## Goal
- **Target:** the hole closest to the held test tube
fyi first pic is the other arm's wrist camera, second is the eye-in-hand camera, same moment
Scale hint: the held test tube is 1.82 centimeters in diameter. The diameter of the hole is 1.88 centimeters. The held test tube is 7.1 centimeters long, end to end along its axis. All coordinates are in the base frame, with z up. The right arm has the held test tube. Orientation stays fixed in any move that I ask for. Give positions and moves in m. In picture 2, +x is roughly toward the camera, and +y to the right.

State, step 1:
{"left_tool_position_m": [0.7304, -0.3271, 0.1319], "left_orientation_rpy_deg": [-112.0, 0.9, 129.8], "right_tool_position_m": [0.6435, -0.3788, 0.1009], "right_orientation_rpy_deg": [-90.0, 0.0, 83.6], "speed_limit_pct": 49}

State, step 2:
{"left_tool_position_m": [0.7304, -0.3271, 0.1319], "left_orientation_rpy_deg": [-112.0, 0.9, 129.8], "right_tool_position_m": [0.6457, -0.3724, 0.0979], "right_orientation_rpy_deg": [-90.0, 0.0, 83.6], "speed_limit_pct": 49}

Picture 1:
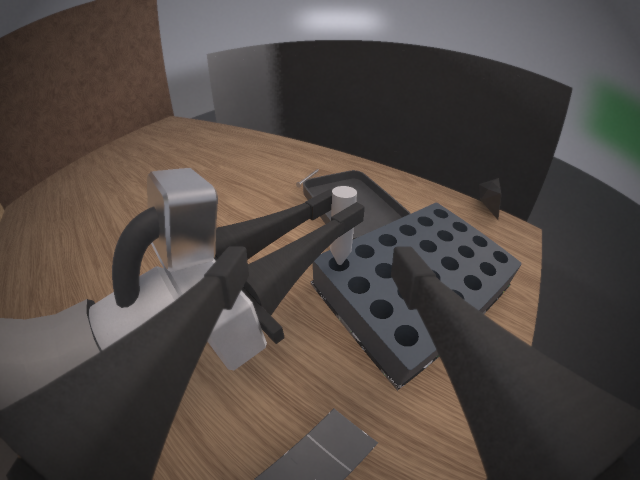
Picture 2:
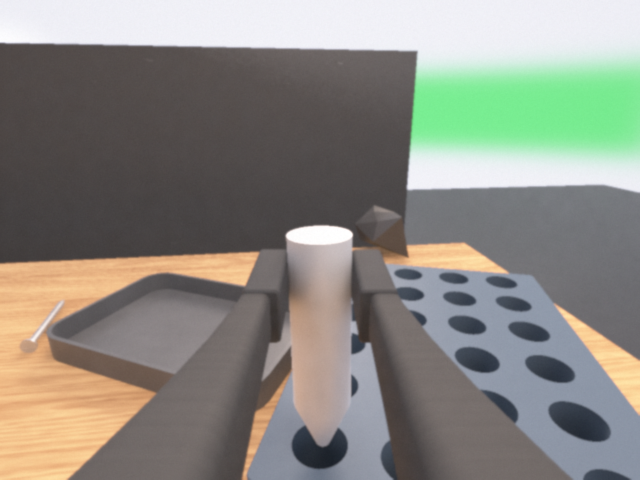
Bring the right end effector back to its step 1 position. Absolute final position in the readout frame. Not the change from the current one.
[0.6435, -0.3788, 0.1009]

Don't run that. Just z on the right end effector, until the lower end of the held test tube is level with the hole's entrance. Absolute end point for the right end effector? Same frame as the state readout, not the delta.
[0.6457, -0.3724, 0.0966]
